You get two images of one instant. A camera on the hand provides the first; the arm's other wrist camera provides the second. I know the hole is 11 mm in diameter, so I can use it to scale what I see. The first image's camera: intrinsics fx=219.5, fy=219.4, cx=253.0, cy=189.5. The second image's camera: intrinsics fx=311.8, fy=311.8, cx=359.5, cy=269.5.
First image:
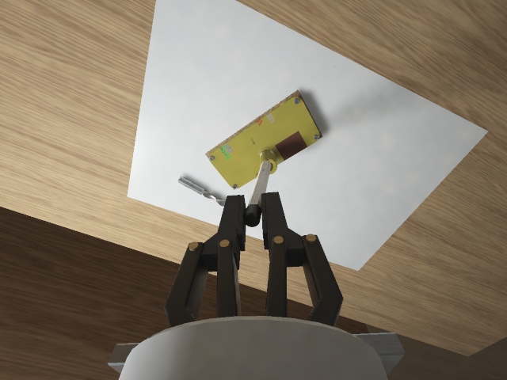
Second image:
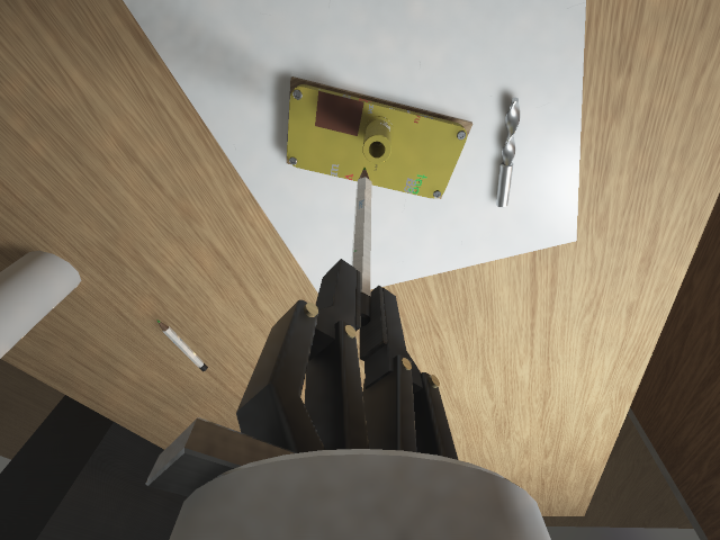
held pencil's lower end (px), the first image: [267, 159]
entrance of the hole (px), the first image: [268, 167]
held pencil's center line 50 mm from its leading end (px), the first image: [263, 176]
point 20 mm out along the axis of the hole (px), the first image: [269, 174]
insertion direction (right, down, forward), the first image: [0.01, -0.49, 0.87]
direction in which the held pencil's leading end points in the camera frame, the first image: [0.14, -0.43, 0.89]
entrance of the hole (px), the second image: [376, 149]
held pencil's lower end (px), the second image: [364, 167]
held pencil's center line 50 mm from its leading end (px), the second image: [362, 215]
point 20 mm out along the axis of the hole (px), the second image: [375, 161]
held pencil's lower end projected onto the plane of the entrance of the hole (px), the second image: [365, 163]
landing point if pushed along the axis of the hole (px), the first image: [267, 156]
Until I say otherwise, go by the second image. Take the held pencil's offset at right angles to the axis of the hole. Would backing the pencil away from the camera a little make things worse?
Yes
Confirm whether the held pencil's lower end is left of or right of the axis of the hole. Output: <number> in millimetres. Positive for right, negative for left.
-6.6
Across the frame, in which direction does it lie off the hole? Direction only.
left
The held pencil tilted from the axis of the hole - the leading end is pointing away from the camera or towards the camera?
towards
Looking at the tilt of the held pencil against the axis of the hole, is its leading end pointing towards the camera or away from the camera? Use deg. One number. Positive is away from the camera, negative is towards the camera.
-8
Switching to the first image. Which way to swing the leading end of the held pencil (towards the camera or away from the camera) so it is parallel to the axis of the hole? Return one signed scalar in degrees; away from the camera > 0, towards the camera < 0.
-5
